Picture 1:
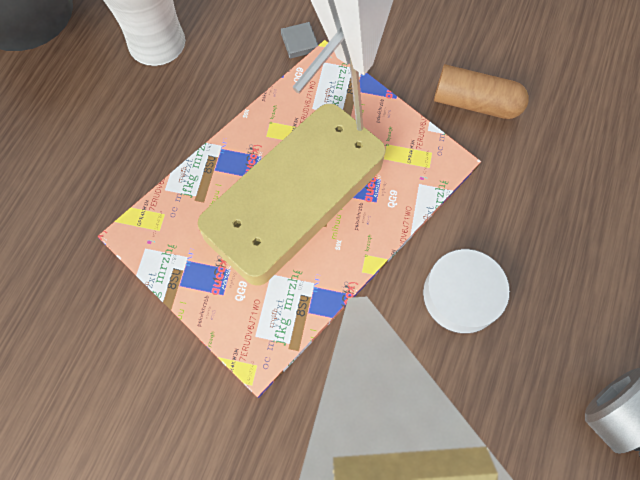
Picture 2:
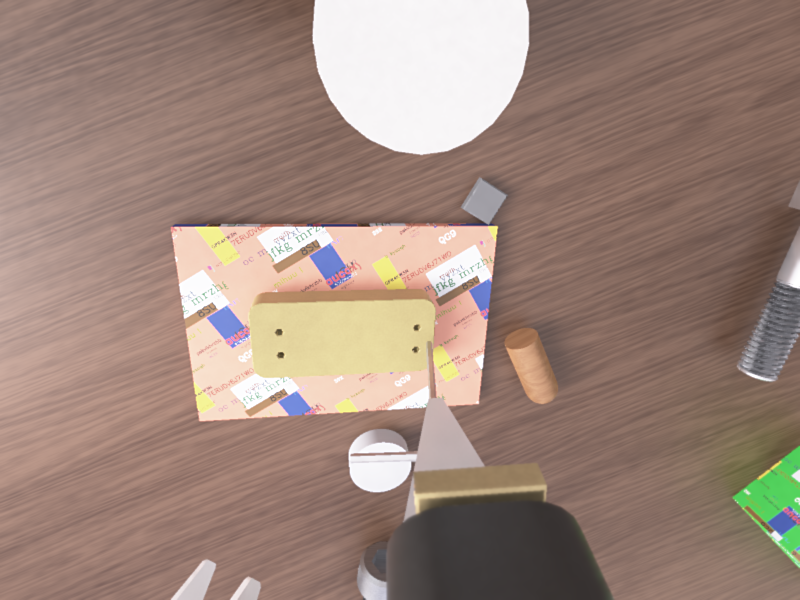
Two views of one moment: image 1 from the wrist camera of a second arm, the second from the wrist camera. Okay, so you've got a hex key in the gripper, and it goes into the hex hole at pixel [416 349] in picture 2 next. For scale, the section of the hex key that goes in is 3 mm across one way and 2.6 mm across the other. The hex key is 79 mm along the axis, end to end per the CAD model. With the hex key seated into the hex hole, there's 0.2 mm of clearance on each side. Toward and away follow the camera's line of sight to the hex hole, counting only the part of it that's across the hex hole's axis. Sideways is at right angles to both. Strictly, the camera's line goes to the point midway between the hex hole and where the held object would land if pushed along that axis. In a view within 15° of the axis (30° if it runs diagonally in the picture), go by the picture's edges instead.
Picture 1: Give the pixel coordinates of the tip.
[360, 128]
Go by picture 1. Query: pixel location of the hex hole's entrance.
[358, 144]
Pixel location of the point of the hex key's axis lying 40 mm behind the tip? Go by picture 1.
[355, 83]
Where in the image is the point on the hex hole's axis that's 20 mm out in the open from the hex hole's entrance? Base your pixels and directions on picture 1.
[362, 119]
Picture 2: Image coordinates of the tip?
[428, 343]
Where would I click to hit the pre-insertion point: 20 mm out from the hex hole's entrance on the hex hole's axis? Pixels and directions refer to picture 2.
[424, 371]
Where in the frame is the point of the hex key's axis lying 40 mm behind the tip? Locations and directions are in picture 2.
[432, 390]
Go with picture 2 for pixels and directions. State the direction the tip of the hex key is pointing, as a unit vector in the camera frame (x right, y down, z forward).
[0.02, -0.36, 0.93]
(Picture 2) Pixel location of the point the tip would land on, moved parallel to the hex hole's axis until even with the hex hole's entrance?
[428, 341]
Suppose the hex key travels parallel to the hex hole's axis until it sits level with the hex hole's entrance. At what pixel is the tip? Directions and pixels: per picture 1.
[359, 130]
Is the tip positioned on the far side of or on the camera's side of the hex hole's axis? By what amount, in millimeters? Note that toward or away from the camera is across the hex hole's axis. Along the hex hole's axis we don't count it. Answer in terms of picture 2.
Camera's side, 2 mm
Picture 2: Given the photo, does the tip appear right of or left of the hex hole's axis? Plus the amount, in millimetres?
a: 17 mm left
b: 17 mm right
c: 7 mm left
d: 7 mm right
d
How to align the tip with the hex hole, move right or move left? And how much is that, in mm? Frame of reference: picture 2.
Left, 7 mm
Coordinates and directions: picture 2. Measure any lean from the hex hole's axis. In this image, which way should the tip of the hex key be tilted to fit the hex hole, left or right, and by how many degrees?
Left, 9 degrees
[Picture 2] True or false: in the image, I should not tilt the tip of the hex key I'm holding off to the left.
False
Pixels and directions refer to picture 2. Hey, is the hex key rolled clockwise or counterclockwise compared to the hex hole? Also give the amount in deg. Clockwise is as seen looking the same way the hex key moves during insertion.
Unclear from this view: probably between 19° clockwise and 17° counterclockwise. I'd look again from closer, or from another side.
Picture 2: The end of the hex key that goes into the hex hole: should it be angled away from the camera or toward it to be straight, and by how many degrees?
Toward the camera, 4°
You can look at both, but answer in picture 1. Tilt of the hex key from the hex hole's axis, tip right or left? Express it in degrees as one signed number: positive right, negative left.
6
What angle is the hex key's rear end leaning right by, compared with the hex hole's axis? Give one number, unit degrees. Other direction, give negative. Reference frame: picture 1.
-6
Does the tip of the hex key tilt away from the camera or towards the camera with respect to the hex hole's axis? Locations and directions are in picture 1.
Away
